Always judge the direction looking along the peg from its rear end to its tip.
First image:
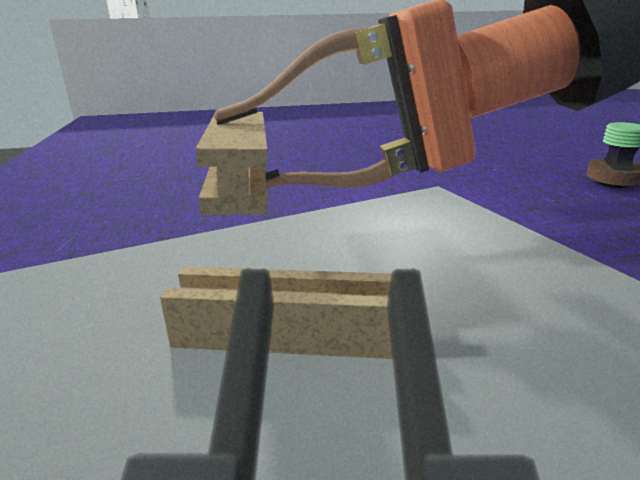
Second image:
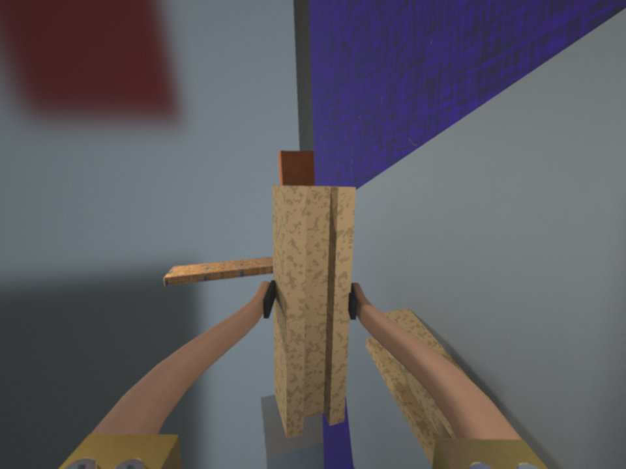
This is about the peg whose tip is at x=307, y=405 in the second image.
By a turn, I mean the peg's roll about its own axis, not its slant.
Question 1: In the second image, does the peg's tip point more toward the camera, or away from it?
Away
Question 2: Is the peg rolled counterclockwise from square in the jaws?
Yes
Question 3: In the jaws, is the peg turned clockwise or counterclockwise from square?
Counterclockwise
